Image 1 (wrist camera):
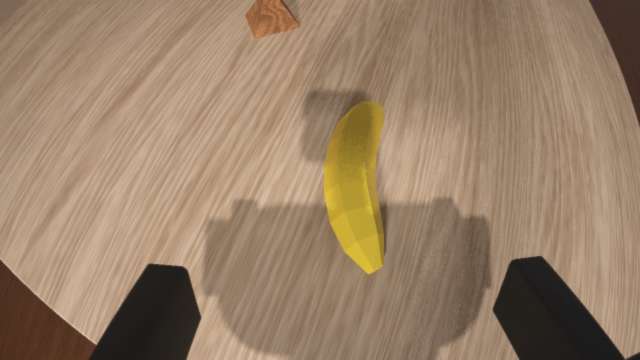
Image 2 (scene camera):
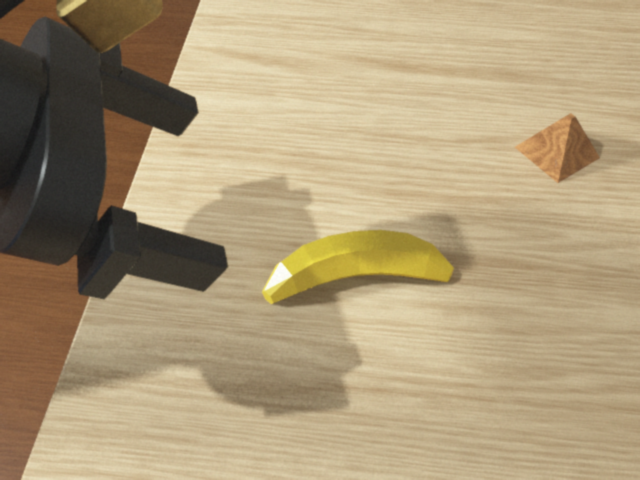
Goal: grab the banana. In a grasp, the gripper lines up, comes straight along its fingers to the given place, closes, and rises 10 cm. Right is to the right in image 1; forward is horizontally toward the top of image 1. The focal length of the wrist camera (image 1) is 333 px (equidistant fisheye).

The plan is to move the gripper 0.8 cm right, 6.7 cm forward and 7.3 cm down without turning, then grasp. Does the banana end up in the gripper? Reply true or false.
true

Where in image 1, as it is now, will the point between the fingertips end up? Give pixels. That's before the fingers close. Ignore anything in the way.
(351, 191)

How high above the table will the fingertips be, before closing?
1.3 cm

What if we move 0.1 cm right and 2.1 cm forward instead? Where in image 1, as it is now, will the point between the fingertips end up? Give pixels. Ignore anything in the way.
(356, 226)

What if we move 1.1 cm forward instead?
(353, 257)
